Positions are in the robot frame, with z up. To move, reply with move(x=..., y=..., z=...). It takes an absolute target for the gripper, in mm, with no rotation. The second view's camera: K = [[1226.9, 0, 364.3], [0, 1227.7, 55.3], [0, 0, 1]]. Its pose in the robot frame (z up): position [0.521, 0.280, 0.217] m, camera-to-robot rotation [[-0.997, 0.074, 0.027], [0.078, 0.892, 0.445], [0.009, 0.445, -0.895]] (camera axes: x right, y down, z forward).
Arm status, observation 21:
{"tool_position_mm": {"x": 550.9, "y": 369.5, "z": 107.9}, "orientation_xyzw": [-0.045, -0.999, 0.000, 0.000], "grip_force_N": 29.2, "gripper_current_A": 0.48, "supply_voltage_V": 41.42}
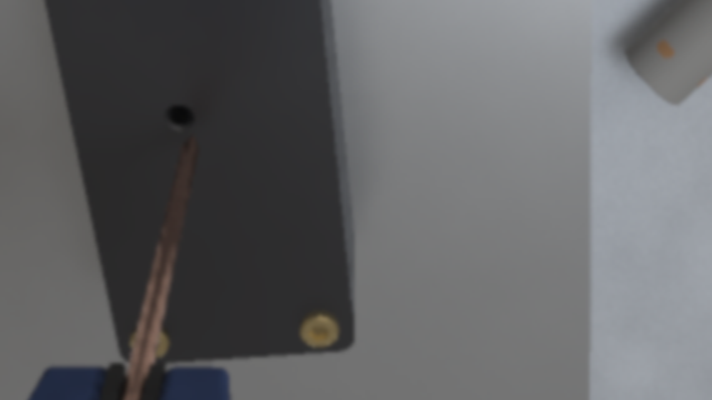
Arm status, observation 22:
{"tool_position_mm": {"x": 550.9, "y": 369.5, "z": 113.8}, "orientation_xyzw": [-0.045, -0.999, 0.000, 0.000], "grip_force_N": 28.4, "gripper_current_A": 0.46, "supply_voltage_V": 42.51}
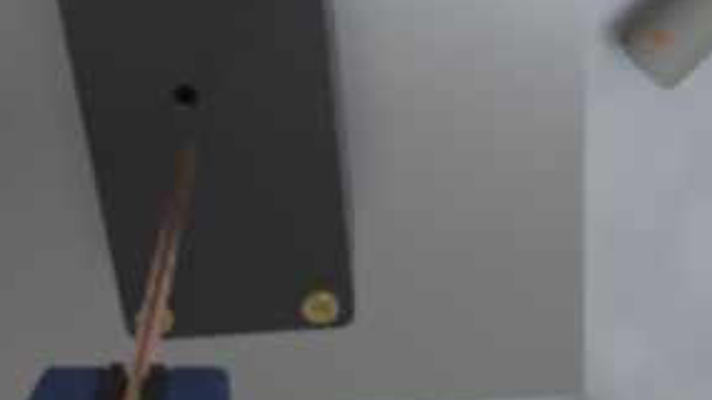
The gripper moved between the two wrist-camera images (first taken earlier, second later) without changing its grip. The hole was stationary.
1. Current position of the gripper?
{"x": 550.9, "y": 369.5, "z": 113.8}
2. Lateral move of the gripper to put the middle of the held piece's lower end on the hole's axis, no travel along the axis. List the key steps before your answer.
Now at {"x": 550.9, "y": 369.5, "z": 113.8}
Move by {"x": 1.9, "y": -2.1, "z": 0.0}
x: 550.9 + 1.9 = 552.8
y: 369.5 - 2.1 = 367.4
z: 113.8 + 0.0 = 113.8
=> move(x=552.8, y=367.4, z=113.8)
